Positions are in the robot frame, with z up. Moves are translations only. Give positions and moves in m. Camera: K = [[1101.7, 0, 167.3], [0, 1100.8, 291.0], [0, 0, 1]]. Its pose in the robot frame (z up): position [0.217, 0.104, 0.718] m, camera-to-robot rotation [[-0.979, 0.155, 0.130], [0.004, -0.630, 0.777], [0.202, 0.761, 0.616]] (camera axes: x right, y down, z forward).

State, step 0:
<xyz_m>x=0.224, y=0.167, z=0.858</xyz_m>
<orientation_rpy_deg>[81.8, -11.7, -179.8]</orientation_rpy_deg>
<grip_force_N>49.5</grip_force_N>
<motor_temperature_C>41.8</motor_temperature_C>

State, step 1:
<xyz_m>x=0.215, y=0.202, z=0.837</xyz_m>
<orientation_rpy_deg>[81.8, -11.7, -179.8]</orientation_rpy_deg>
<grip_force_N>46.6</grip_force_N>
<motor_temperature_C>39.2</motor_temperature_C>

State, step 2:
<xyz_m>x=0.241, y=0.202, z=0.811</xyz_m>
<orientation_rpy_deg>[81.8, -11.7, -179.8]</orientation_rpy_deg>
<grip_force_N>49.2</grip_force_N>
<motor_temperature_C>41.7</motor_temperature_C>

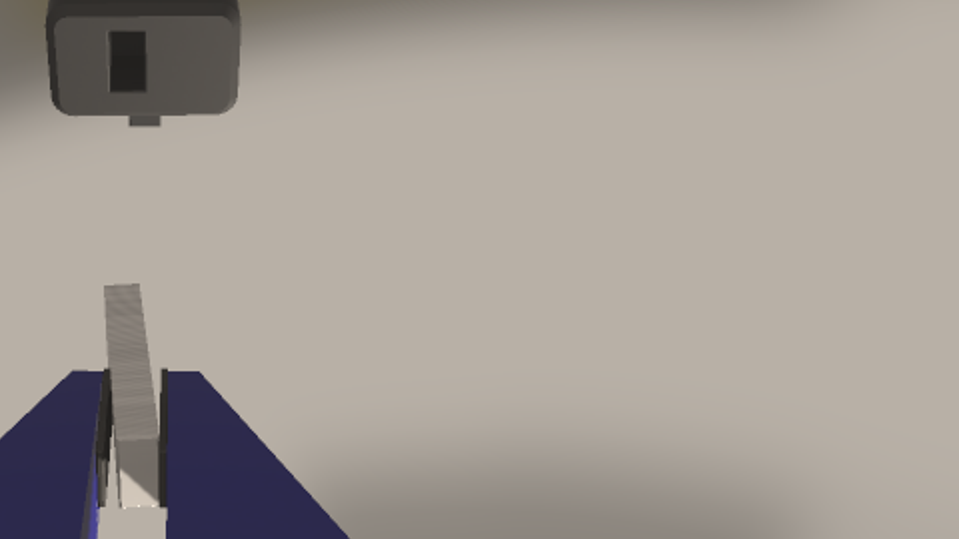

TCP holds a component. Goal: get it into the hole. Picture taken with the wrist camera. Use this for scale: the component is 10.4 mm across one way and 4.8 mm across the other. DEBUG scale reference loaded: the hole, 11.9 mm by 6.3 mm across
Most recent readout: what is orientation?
[81.8, -11.7, -179.8]

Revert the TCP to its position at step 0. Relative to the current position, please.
x=-0.017, y=-0.035, z=0.047
